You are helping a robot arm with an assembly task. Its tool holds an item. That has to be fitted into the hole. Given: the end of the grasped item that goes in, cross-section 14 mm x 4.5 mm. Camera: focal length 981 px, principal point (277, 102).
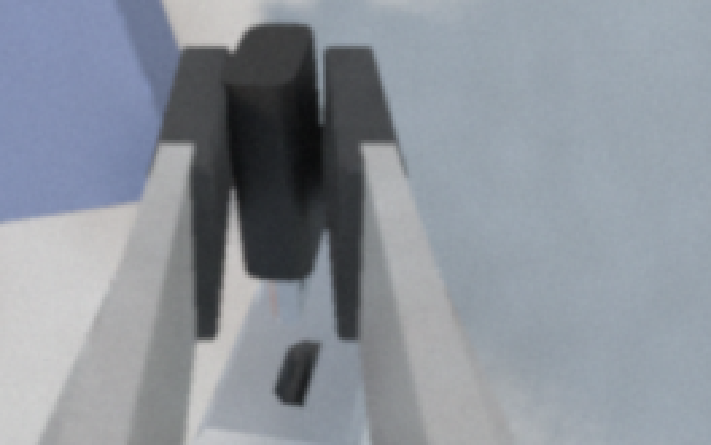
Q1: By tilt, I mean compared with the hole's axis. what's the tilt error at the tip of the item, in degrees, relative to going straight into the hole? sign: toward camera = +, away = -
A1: -4°
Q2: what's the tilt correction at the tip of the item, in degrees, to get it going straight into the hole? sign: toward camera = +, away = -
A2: +4°
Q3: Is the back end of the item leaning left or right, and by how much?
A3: Left, 3°
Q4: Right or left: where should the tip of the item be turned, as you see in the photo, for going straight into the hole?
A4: left
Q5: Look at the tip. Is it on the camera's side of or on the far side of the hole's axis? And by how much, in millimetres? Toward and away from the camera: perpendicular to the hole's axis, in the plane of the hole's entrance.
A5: 0.3 mm to the far side
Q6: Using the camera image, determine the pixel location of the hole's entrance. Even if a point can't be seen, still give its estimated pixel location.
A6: (297, 371)
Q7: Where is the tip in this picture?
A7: (293, 292)
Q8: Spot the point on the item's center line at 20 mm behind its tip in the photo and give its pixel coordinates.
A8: (281, 179)
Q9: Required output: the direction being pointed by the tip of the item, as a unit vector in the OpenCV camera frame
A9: [0.09, 0.87, 0.49]
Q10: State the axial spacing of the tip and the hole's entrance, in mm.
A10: 14.4
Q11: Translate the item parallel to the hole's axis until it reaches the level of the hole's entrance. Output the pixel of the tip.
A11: (297, 369)
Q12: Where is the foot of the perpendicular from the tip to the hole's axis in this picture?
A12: (293, 293)
